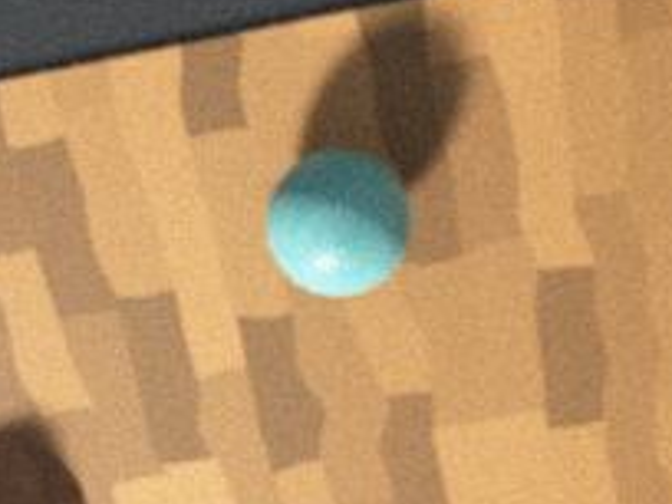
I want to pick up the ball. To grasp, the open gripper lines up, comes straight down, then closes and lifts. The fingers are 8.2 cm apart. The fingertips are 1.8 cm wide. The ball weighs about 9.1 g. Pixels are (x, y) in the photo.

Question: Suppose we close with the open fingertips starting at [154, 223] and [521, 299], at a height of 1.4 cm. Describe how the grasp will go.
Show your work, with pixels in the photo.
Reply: Way in: clear.
The fingers overlap it by 1.7 cm from their tips.
Width at the pads: 3.0 cm
Once gripped, the pads press on it head-on.
Weight: about 9.1 g
Center of mass: [339, 223], 0.8 cm horizontally from the middle of where it's gripped
The pads can hold that.
Answer: It's held firmly, and lifts cleanly.
